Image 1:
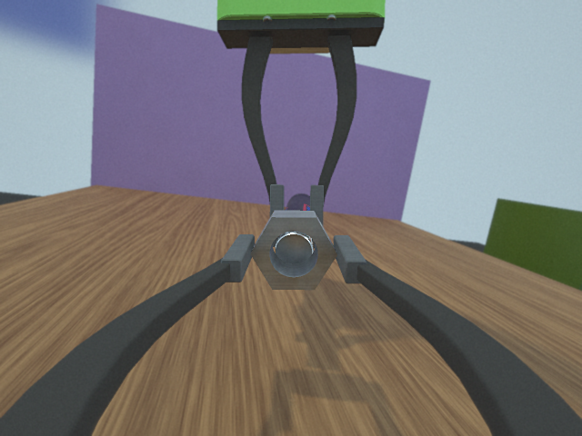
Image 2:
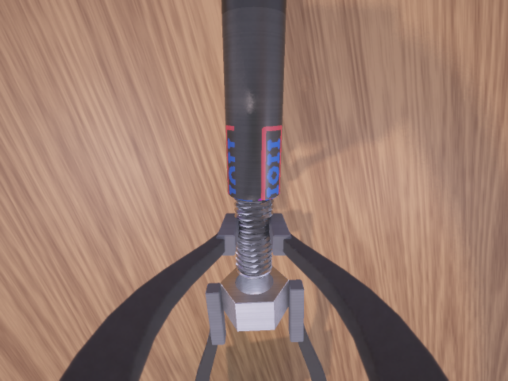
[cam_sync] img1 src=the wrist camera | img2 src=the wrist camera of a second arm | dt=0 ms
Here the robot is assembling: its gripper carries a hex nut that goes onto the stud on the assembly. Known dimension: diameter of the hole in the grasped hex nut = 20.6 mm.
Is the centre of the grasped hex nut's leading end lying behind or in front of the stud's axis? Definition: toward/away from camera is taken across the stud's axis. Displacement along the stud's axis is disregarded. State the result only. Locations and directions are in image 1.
In front

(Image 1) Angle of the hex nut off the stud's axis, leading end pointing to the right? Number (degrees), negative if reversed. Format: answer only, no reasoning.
-2.8

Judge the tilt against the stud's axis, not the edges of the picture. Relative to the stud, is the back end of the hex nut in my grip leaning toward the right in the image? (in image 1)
Yes
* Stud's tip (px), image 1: [293, 252]
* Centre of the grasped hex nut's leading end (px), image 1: [293, 243]
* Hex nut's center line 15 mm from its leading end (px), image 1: [293, 253]
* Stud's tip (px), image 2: [253, 268]
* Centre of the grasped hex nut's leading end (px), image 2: [254, 281]
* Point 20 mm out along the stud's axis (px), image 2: [253, 298]
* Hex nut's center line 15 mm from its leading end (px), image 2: [255, 303]
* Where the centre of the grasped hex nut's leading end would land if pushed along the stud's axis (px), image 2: [254, 274]
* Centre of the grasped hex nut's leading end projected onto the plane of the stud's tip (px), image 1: [294, 241]
